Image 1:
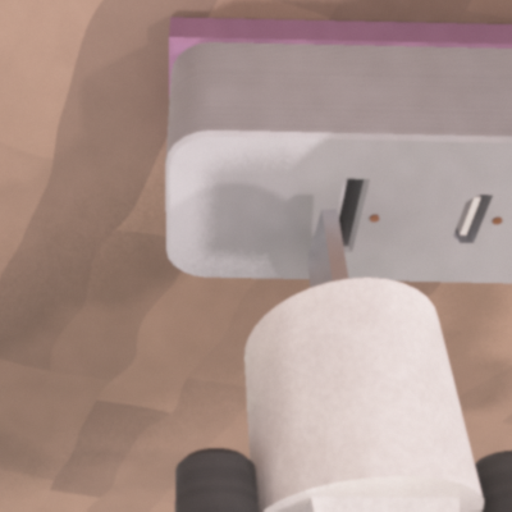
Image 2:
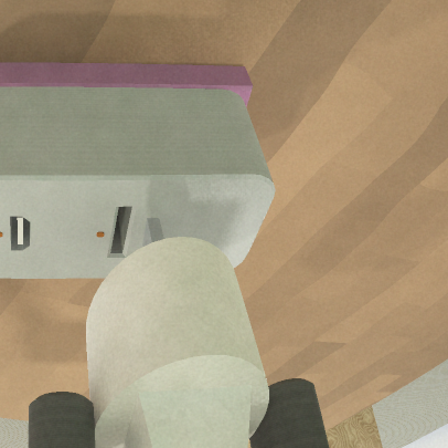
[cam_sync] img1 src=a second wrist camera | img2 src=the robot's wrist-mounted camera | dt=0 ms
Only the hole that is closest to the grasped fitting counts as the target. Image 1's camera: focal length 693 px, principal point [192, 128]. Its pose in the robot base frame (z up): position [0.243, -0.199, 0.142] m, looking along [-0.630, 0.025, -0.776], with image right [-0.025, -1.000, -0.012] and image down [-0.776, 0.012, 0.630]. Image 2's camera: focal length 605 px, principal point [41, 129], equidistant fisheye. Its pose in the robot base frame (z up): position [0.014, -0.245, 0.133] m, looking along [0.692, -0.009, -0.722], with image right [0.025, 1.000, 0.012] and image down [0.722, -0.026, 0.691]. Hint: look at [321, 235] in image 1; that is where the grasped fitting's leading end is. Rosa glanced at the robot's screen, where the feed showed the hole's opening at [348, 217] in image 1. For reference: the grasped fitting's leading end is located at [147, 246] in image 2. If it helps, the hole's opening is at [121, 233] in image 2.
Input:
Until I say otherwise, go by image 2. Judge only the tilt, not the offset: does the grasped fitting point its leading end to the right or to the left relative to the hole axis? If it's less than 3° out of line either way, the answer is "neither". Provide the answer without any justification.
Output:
neither
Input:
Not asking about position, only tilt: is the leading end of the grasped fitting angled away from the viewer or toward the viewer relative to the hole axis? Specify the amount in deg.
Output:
10° away
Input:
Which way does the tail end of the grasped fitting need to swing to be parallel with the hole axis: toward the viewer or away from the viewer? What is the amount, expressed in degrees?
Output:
10° away
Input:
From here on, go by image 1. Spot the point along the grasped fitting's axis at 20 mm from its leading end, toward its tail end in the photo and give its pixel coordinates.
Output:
[334, 328]
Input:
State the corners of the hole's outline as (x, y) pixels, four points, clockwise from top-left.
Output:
[348, 181], [364, 182], [348, 249], [333, 249]
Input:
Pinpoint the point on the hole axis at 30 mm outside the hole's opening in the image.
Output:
[376, 343]
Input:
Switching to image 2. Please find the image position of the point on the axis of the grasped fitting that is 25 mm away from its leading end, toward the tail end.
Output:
[162, 325]
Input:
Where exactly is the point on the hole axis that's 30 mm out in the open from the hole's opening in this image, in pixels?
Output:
[133, 340]
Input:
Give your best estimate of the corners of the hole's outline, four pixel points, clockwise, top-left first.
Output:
[119, 208], [132, 208], [122, 255], [110, 256]
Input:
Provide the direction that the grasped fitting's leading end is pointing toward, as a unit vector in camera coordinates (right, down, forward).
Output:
[0.00, -0.55, 0.83]
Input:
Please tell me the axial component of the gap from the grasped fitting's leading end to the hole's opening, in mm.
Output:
4.5
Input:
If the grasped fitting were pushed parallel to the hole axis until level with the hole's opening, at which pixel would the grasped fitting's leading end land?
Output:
[145, 231]
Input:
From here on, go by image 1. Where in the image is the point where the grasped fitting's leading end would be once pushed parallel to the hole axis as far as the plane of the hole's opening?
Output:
[318, 218]
